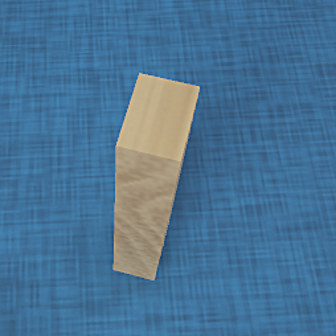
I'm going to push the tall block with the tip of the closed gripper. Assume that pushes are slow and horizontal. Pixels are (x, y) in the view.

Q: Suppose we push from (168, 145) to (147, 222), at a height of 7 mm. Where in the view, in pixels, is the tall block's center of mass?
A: (148, 196)

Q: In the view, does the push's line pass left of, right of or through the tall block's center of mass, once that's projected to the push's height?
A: Through it

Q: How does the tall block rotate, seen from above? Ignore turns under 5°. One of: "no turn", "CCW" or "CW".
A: no turn
